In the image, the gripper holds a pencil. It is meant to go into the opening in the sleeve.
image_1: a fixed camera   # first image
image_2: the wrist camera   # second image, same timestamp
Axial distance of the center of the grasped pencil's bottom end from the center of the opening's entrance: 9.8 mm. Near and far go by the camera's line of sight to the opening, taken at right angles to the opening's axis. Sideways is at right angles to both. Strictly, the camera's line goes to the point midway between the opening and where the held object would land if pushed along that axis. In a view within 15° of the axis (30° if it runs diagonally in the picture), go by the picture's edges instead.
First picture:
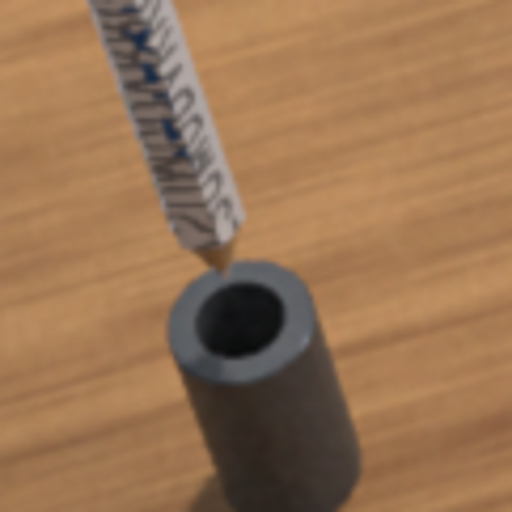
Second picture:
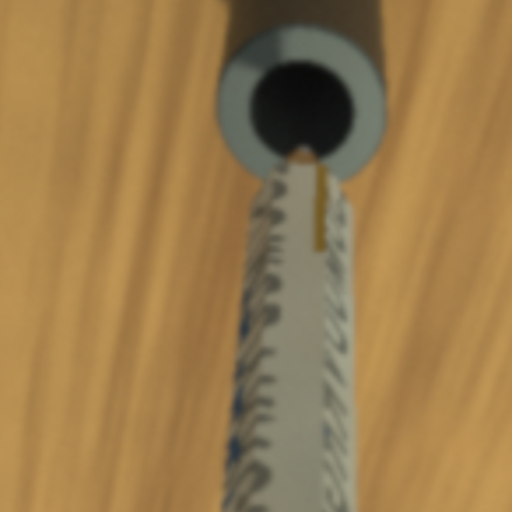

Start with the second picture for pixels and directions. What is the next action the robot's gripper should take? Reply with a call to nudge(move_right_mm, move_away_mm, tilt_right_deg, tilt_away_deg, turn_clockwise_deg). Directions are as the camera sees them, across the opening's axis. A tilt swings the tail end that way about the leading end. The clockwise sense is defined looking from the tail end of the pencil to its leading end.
nudge(-0.4, -0.1, 0, 0, 0)
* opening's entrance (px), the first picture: (240, 320)
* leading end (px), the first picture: (225, 275)
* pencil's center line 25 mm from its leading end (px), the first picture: (186, 163)
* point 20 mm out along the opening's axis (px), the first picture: (210, 233)
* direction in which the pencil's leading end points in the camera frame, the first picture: [0.08, 0.62, 0.78]
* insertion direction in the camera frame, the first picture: [0.08, 0.62, 0.78]
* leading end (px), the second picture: (303, 151)
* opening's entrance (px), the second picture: (302, 112)
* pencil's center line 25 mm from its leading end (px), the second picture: (298, 266)
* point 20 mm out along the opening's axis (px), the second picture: (297, 193)
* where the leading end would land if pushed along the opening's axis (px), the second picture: (305, 113)
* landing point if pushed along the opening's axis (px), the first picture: (240, 317)
